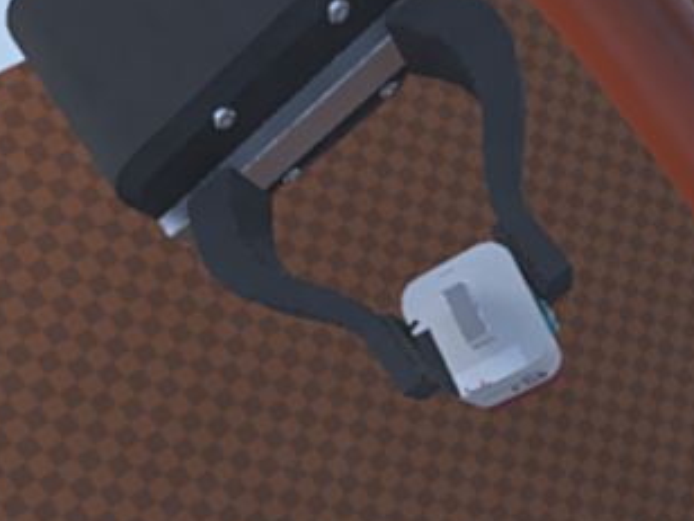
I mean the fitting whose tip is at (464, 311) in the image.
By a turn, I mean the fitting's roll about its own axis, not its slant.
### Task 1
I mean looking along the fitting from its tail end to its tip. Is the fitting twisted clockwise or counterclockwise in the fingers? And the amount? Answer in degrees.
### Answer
11 degrees counterclockwise
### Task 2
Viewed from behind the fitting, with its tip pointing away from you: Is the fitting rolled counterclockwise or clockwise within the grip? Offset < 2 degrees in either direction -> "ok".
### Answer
Counterclockwise
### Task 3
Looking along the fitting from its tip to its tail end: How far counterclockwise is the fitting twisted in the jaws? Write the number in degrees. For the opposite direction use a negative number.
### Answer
-11
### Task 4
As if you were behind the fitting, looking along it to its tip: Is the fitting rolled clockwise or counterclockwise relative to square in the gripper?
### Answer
Counterclockwise
